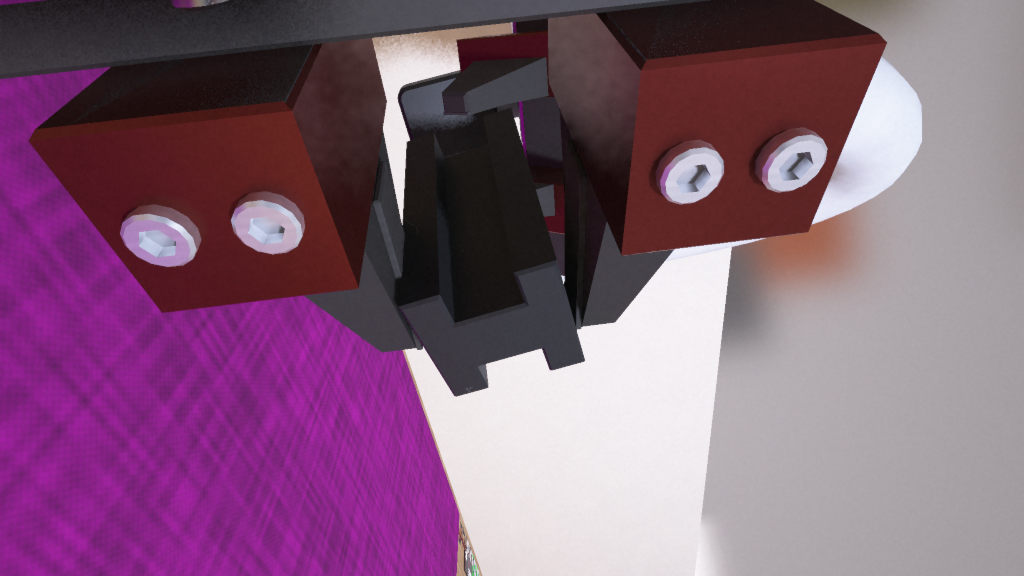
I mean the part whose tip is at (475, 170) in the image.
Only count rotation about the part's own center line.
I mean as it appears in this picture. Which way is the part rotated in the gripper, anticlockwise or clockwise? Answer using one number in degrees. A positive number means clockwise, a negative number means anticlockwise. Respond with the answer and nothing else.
-12

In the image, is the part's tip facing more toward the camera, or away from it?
away
